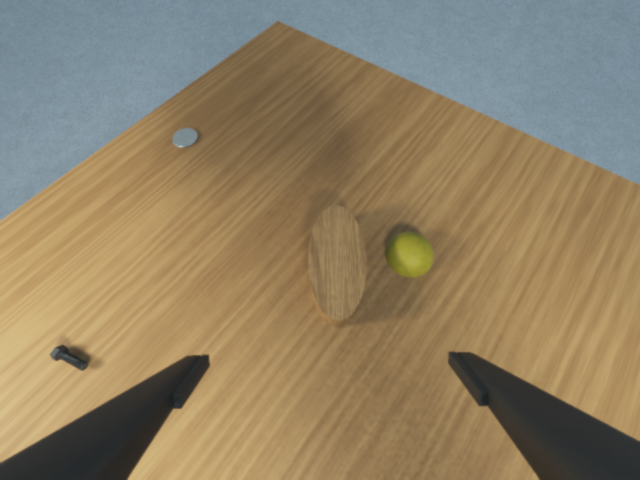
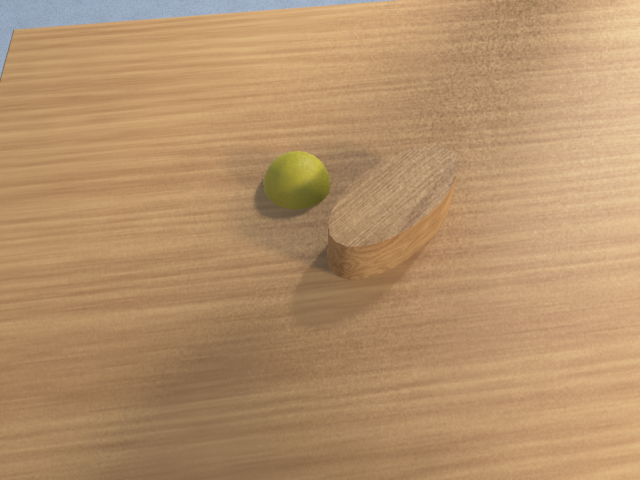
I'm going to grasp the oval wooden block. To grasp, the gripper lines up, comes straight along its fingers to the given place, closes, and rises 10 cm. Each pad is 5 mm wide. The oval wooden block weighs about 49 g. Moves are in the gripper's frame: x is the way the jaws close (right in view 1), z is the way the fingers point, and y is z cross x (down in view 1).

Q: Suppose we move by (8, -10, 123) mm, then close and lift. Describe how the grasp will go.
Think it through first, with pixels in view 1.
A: Open fingertips: (281, 257) and (394, 255)
Their height above the table: 32 mm
Way in: clear.
Between the pads: nothing. They close 5 mm short of it.
Answer: The fingers miss it, and close on air.
